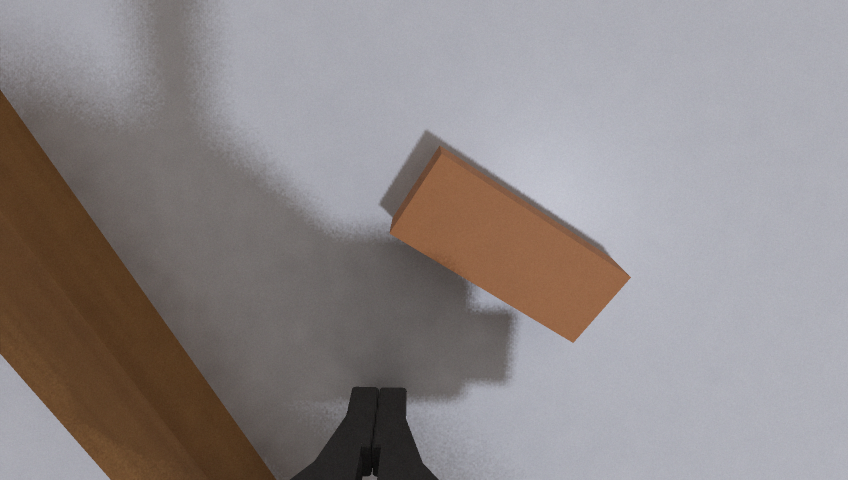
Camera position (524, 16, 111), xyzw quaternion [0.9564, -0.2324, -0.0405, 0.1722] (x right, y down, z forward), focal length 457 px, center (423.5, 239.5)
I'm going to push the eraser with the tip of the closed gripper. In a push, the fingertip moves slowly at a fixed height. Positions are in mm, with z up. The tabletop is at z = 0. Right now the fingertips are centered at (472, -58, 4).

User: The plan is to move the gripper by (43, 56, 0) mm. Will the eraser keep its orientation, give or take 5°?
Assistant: No.

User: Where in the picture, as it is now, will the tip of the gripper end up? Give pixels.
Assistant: (424, 159)

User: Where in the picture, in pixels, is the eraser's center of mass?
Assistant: (508, 246)

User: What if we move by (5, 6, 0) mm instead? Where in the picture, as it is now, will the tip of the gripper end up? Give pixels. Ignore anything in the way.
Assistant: (384, 378)
